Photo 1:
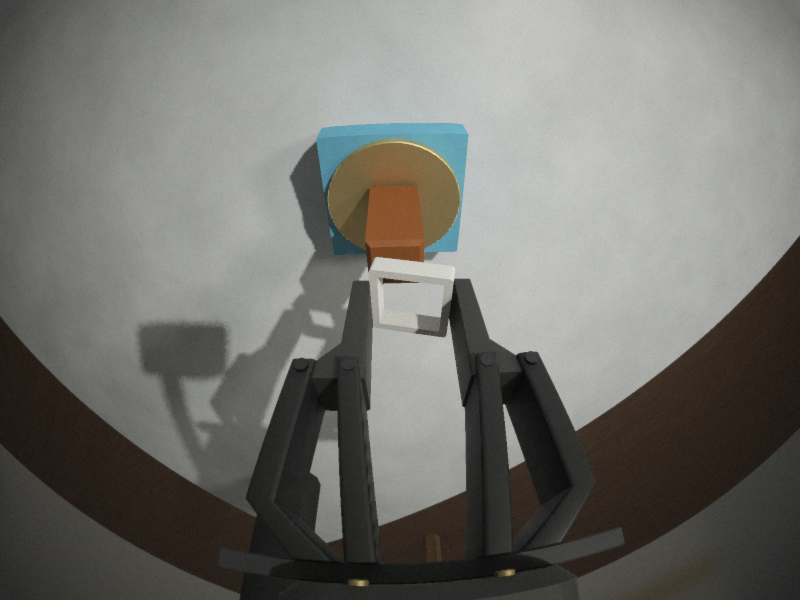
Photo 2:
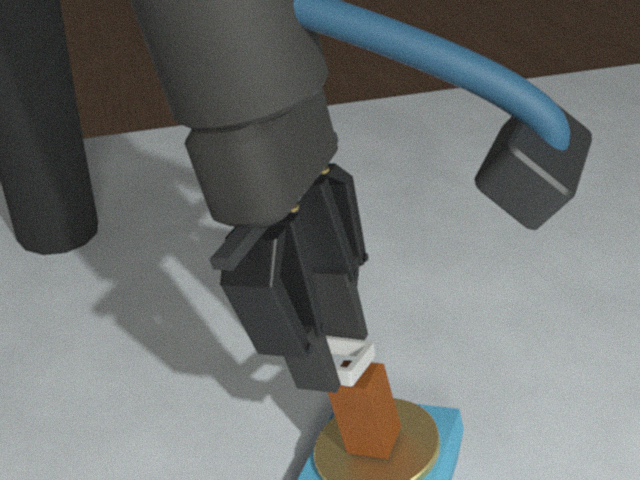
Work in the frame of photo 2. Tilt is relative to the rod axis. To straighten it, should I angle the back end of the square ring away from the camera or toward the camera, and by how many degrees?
Toward the camera, 9.1 degrees

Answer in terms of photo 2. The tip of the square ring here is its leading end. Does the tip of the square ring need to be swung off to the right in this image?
Yes.

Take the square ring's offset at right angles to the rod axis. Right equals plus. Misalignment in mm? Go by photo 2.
-8 mm

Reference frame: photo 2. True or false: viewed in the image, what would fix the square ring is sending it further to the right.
True

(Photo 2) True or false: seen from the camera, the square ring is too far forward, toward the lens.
True

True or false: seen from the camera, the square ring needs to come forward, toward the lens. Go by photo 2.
False

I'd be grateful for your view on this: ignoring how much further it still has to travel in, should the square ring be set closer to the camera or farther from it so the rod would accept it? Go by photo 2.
farther
